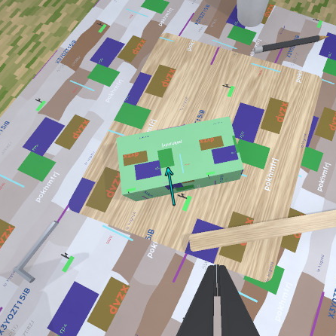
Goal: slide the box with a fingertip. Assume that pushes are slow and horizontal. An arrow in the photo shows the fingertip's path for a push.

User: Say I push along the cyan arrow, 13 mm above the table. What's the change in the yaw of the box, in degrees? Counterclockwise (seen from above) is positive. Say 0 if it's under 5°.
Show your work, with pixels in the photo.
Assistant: The push goes from [174, 204] to [168, 168].
In the photo, it goes mostly up.
The center of mass is at [181, 159].
The push's line passes left of the center of mass.
Pushing up, left of the center of mass, turns it clockwise.
Answer: -19
